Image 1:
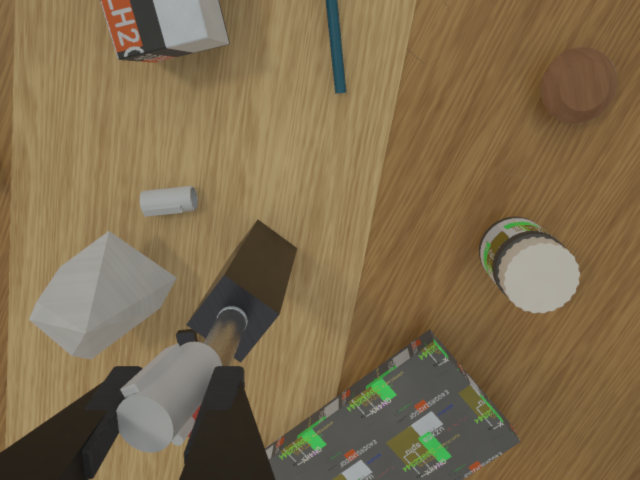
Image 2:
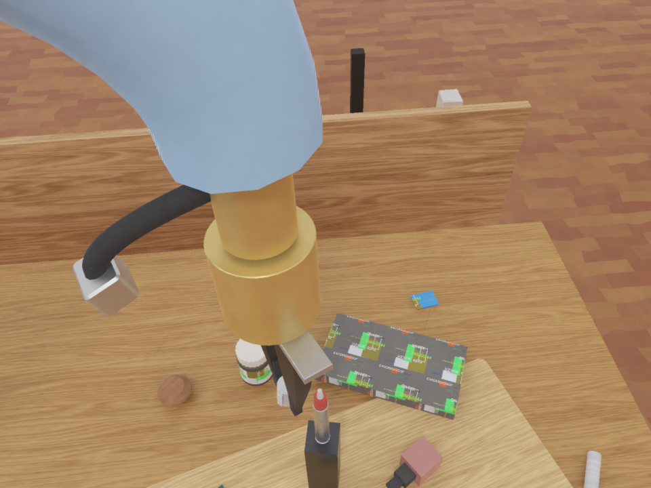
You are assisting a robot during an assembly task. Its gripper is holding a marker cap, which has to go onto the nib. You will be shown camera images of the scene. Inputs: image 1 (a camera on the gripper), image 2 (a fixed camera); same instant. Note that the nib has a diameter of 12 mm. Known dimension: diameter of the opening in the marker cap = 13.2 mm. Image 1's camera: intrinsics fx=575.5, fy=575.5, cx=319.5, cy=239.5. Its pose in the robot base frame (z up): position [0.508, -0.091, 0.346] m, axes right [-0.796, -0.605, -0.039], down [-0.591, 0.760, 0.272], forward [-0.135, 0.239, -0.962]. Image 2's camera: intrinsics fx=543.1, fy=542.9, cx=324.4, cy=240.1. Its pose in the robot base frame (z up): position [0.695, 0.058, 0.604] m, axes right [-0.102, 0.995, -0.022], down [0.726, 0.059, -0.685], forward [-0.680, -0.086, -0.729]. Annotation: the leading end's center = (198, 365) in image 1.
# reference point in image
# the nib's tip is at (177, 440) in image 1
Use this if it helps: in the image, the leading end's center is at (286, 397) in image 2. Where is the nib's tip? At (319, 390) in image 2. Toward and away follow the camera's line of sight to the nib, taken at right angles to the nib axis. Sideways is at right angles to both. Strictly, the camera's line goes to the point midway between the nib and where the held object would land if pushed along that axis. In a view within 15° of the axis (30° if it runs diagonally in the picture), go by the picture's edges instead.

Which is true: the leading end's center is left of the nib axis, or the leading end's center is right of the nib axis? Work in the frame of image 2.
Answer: left

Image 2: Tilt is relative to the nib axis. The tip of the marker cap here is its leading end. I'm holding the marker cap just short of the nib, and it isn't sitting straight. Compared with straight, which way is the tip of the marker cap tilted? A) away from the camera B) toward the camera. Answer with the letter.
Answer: A

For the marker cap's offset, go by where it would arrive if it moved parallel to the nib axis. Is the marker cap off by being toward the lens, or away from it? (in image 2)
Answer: Toward the lens, 3.1 mm.

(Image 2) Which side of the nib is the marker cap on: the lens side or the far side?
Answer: the lens side

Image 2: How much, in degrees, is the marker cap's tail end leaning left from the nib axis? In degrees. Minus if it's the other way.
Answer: -4

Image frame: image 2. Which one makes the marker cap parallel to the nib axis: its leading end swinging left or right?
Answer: right
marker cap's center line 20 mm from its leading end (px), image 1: (165, 401)
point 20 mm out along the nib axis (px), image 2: (319, 378)
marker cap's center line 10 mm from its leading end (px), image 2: (286, 393)
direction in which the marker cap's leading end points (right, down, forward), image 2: [-0.06, 0.56, 0.83]
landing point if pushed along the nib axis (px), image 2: (286, 398)
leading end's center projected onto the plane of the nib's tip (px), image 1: (199, 363)
